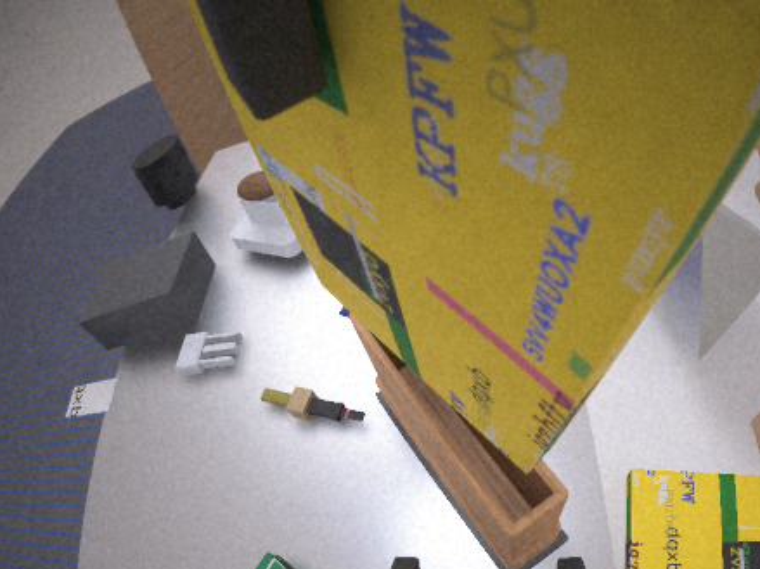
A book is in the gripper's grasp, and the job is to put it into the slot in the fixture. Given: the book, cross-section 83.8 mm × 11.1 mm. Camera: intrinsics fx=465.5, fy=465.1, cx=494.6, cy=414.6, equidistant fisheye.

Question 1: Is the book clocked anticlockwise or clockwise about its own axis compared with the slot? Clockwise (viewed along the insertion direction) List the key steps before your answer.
Across its lower end, its midline runs from (412, 370) to (441, 343)
Matched to the slot, that would run from (410, 367) to (443, 346)
So it's rolled about 11° anticlockwise
Final answer: anticlockwise
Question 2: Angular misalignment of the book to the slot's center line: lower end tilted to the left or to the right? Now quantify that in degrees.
left, 1°
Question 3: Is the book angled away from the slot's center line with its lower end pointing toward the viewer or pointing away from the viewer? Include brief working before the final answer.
If it were straight, the book would be seen about 35° from end-on
It's seen about 24° from end-on
Its rear end leans 35 - 24 = 11° toward the viewer, so its lower end points away from the viewer
Final answer: away
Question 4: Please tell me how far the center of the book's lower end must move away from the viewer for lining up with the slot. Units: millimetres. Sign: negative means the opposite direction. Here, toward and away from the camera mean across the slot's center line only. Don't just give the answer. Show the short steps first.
Lower end at (427, 357), slot at (443, 392)
Gap along the axis ≈ 12.3 mm
Pushed straight in, it lands at (434, 379)
Its miss has a component of 14.9 px away from the viewer
Scale that way ≈ 2.88 px/mm
Offset = 14.9 / 2.88 = 5.2 mm
Final answer: -5.2
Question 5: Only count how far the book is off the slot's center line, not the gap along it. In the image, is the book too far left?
Yes
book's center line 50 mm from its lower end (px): (402, 248)
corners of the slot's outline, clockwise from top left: (358, 315), (392, 294), (555, 491), (513, 522)
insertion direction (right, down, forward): [0.04, 0.44, 0.90]
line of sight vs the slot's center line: 30°
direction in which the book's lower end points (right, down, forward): [-0.04, 0.28, 0.96]
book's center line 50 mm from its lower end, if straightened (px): (386, 218)
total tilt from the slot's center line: 11°
